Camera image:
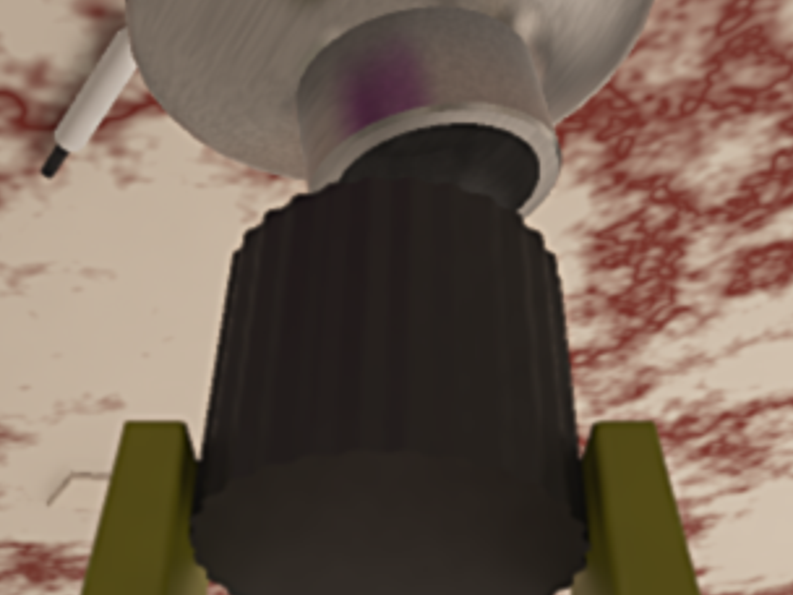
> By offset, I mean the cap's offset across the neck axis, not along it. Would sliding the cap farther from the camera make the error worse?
No
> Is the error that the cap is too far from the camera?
No
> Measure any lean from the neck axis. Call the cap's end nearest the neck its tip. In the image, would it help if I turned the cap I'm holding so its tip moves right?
No
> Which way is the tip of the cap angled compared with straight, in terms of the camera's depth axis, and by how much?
Away from the camera, 9°
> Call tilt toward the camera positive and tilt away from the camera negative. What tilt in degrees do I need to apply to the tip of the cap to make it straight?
+9°
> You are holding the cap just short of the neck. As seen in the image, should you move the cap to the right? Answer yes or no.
Yes
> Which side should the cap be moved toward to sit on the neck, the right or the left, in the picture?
right
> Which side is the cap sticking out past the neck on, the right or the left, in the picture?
left
